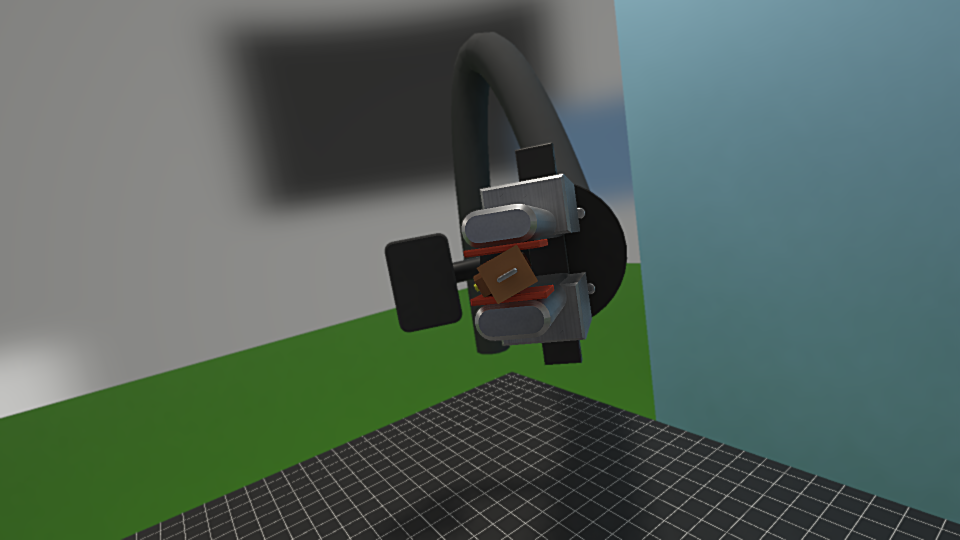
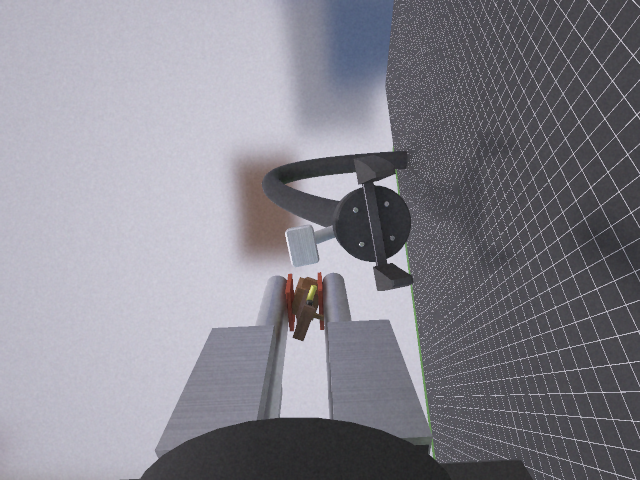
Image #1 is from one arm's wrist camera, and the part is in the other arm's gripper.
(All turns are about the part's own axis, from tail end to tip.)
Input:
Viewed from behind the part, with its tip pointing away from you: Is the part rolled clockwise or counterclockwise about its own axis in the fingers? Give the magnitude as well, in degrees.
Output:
Clockwise, 22°
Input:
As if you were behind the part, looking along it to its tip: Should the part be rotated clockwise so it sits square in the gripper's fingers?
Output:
No
